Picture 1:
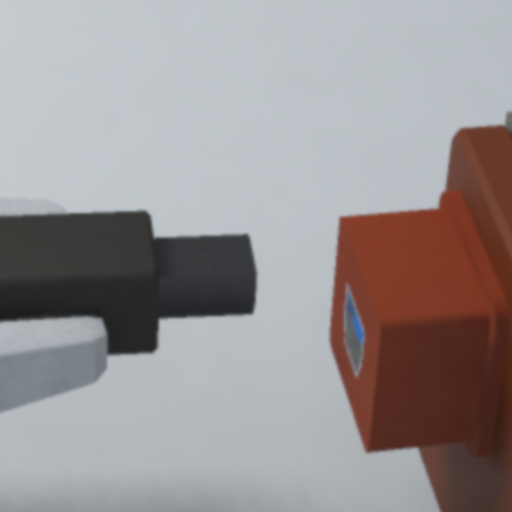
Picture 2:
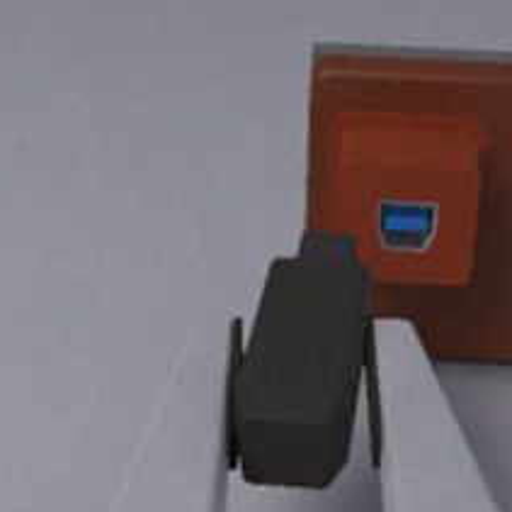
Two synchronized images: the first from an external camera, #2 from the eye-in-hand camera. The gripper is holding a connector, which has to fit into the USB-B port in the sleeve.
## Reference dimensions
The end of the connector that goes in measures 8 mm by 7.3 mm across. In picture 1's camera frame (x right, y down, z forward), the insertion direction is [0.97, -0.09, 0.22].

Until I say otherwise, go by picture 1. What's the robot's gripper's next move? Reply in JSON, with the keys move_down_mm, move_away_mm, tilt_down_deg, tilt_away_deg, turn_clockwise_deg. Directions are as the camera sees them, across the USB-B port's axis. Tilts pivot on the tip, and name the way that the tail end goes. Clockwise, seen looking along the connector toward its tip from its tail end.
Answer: {"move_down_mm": 8.0, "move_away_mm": -8.4, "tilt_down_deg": 3, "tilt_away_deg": -3, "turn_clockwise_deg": 2}
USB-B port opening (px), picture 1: (353, 334)
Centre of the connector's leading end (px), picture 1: (252, 277)
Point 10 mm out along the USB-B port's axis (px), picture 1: (271, 342)
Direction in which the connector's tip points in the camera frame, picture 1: [0.99, -0.04, 0.16]
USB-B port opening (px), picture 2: (406, 226)
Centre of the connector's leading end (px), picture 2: (329, 252)
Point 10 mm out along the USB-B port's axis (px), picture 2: (407, 259)
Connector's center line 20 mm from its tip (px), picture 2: (313, 326)
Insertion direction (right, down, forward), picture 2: [0.04, -0.52, 0.85]
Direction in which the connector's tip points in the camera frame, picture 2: [0.11, -0.52, 0.85]
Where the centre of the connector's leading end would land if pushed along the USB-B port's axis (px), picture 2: (332, 219)
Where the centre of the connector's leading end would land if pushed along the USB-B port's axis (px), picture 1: (332, 269)
